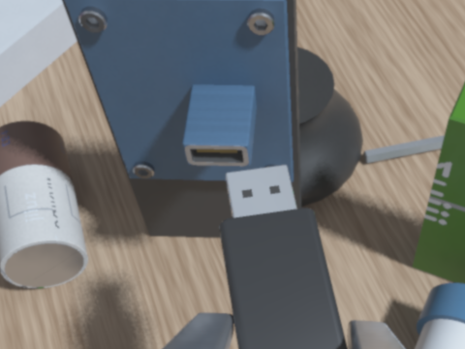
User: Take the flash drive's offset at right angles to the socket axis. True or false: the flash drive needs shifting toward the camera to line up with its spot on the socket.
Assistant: False

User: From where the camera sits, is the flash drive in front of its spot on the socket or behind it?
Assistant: in front

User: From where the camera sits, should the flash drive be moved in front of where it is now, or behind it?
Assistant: behind

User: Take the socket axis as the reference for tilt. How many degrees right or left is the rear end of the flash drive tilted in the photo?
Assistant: 13° right.

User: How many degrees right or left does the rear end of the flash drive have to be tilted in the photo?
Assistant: 13° left.

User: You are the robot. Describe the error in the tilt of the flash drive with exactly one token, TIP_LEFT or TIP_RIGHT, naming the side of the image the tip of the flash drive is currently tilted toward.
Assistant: TIP_LEFT

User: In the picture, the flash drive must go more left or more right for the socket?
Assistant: More left

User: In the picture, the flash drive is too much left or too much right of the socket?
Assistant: Too much right
